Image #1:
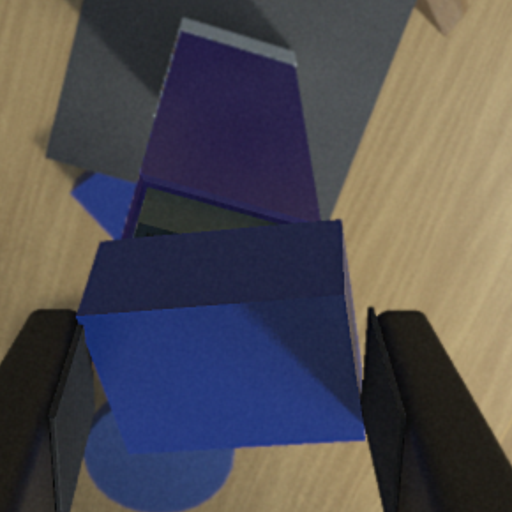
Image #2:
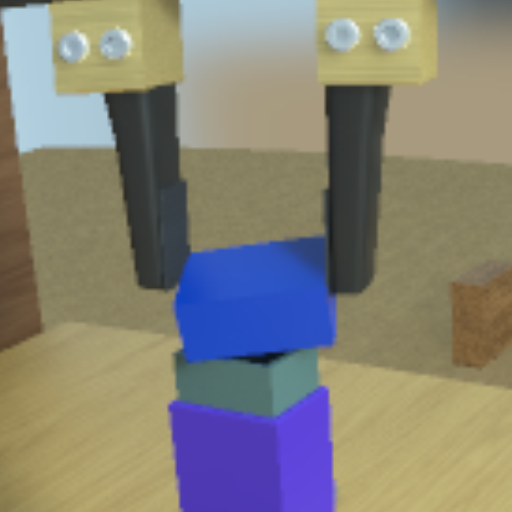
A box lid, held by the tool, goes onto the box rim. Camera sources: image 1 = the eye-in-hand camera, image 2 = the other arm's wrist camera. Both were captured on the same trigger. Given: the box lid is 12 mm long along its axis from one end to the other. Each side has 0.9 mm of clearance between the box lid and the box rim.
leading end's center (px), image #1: [236, 301]
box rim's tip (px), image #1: [207, 303]
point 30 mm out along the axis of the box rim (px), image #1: [193, 486]
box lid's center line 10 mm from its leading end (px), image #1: [228, 366]
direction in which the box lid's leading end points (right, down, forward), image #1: [0.06, -0.57, 0.82]
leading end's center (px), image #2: [265, 325]
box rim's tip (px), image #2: [244, 346]
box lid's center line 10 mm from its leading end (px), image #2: [255, 278]
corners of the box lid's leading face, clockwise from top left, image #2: [201, 307], [337, 290], [335, 346], [187, 364]
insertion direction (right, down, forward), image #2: [0.07, 0.89, 0.46]
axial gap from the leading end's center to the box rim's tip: 3.3 mm
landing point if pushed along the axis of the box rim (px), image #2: [266, 342]
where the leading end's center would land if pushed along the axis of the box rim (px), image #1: [236, 286]
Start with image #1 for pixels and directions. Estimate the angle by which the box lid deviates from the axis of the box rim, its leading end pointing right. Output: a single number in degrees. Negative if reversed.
3
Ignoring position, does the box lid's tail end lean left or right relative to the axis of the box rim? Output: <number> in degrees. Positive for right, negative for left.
-3
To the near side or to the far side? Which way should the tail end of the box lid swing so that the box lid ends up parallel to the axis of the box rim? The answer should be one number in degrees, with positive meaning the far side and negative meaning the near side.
-12
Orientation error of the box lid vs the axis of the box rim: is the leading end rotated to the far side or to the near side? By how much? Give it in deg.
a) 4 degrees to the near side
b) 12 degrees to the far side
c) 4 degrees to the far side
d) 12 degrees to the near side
d
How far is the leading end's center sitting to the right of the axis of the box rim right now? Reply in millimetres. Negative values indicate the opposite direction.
3.3
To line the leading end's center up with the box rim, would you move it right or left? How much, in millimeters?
left, 3.3 mm
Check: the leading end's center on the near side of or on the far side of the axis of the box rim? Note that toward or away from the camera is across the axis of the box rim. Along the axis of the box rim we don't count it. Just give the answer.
near side
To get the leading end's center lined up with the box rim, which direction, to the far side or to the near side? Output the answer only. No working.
far side
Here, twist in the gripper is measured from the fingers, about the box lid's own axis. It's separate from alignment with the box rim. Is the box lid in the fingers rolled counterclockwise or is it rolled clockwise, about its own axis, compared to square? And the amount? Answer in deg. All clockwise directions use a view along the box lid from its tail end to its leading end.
counterclockwise, 11 degrees
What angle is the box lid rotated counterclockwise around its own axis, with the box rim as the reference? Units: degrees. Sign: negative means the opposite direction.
27
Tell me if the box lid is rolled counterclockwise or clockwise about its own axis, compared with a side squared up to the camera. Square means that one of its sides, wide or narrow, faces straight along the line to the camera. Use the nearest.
counterclockwise
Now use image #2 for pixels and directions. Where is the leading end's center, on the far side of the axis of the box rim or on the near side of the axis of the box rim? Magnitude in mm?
far side, 1.4 mm
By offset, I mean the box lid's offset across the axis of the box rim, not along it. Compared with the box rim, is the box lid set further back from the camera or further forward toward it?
Further back
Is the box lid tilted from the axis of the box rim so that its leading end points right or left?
right
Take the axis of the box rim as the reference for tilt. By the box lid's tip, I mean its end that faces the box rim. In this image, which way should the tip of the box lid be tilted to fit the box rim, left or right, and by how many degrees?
Left, 7 degrees
